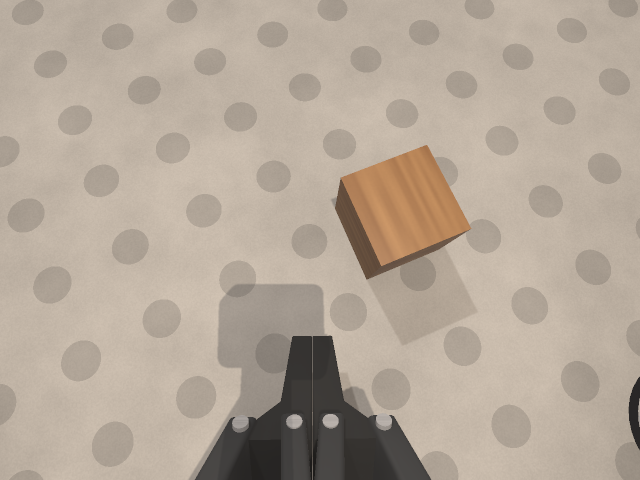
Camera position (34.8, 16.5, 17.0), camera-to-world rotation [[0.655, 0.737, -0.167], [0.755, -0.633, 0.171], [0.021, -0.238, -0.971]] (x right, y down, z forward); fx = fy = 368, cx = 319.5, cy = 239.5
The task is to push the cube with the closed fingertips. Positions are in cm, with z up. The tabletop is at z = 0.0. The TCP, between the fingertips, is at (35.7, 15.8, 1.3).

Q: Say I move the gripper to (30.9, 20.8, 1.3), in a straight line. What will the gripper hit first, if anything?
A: The cube

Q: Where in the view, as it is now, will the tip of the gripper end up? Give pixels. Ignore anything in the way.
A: (329, 198)
